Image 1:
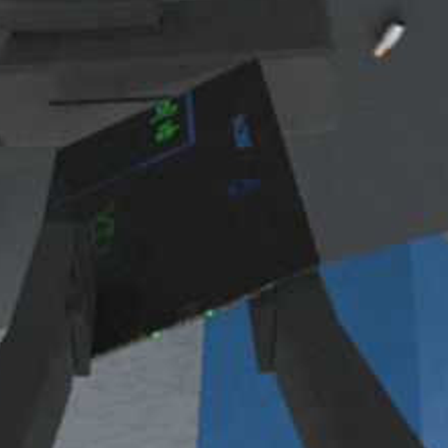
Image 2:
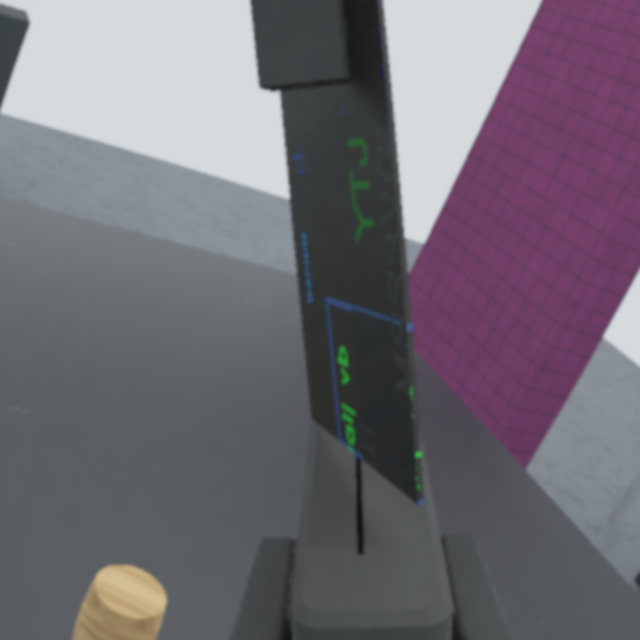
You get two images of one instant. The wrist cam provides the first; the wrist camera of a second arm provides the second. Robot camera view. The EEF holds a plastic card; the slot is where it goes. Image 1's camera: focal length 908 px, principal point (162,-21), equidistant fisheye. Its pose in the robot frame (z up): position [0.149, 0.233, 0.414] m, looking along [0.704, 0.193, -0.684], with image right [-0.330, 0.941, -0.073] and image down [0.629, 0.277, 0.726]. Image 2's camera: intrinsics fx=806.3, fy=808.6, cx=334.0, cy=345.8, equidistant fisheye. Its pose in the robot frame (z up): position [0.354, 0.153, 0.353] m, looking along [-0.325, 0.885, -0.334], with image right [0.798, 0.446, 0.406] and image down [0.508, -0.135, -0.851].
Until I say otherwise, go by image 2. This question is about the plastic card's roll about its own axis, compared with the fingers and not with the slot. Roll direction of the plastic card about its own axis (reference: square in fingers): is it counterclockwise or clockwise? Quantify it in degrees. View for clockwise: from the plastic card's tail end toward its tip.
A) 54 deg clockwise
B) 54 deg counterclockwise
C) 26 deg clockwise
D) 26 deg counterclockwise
D
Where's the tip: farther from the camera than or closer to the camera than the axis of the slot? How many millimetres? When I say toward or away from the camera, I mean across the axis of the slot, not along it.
0.0 mm
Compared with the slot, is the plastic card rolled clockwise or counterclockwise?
Counterclockwise
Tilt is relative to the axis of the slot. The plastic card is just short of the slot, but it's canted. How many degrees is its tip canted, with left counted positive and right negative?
-4°
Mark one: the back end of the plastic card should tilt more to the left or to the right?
right
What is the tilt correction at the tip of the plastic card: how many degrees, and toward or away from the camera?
7° away from the camera
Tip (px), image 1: (156,105)
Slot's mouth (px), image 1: (157,98)
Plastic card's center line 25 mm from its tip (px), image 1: (156,154)
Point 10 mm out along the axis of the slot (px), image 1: (153,118)
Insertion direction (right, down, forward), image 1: [0.09, -0.36, 0.93]
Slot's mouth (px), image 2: (358,473)
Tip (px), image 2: (358,455)
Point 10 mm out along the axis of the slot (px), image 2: (358,424)
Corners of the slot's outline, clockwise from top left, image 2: (354,416), (360,416), (364,551), (356,551)
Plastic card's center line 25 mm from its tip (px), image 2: (346,321)
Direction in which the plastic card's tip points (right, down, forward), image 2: [0.09, 0.97, 0.21]
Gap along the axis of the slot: 3.7 mm
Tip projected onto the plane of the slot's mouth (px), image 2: (358,473)
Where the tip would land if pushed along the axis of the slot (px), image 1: (157,98)
